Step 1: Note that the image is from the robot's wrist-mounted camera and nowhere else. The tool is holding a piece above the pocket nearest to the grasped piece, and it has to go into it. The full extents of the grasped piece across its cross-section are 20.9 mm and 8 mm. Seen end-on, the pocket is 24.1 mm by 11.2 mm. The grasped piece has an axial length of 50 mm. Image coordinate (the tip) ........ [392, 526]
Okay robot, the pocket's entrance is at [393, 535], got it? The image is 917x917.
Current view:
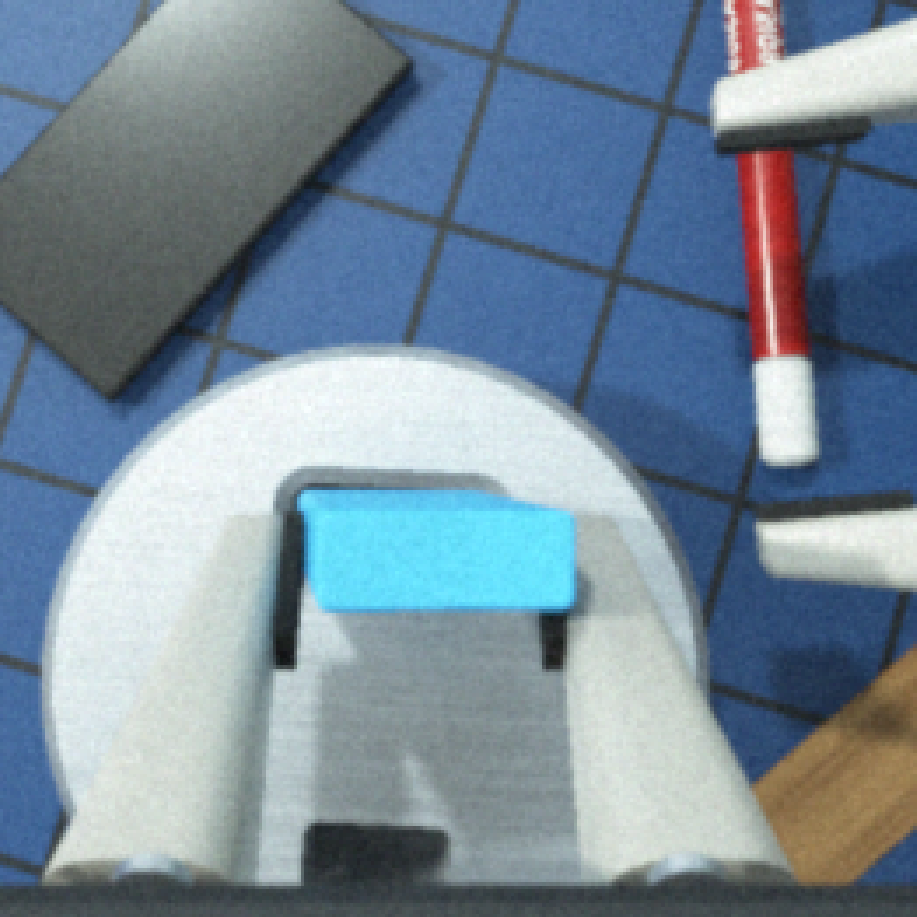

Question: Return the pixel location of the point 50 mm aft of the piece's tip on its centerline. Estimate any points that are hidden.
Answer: [448, 561]
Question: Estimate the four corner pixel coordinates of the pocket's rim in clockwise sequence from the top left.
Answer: [291, 481], [499, 491], [495, 589], [286, 578]
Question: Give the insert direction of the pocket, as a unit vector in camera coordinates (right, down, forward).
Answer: [0.00, 0.10, 0.99]
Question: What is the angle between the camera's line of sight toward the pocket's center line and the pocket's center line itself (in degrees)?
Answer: 1.2°
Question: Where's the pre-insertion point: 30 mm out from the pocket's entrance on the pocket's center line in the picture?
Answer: [387, 538]
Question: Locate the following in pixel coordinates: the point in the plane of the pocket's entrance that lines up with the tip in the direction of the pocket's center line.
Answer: [393, 525]
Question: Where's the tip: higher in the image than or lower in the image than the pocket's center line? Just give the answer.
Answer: higher
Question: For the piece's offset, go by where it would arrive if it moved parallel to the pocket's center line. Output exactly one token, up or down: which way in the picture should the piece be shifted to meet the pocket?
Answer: down
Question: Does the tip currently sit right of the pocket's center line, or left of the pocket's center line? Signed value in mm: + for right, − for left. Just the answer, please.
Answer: 0.0
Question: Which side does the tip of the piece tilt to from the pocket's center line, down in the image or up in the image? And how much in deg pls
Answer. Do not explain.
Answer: up, 2.9°
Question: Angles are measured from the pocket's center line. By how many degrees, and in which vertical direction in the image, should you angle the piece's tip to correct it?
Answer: 2.9° down
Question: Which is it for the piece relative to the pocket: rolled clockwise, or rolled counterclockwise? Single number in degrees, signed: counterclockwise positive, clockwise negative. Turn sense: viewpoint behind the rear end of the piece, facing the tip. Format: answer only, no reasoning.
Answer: 2.9
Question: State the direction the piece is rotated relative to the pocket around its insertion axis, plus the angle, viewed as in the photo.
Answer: counterclockwise, 2.9°
